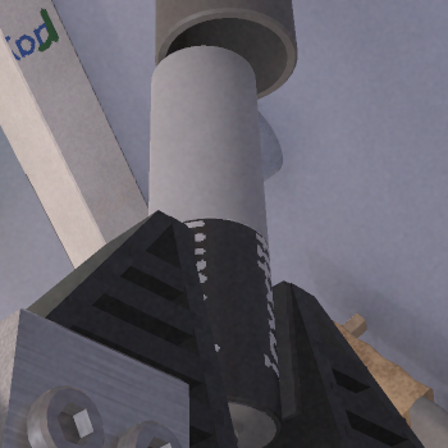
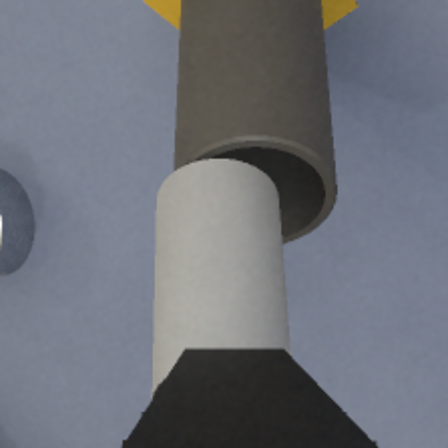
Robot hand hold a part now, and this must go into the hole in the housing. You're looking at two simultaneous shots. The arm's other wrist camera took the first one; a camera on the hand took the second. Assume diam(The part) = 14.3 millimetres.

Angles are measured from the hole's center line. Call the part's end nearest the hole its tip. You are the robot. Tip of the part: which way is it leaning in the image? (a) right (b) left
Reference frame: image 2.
b

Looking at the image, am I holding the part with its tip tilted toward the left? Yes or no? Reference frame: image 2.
Yes

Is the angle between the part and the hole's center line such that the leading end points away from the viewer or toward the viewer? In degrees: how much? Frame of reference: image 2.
Away, 2°

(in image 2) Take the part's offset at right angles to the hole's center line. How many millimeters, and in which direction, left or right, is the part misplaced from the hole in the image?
4 mm, left
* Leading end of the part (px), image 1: (203, 81)
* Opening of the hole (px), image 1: (226, 61)
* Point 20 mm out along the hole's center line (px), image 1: (232, 181)
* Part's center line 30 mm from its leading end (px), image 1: (208, 266)
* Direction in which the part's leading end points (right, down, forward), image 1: [0.00, -0.72, 0.70]
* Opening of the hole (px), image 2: (254, 196)
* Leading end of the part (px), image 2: (217, 200)
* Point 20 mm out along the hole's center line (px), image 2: (257, 335)
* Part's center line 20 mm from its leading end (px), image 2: (221, 336)
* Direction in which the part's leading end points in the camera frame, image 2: [0.00, -0.72, 0.70]
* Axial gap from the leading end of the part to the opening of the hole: 1 mm
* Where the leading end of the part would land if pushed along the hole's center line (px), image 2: (217, 195)
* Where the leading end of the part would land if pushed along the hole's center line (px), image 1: (203, 76)
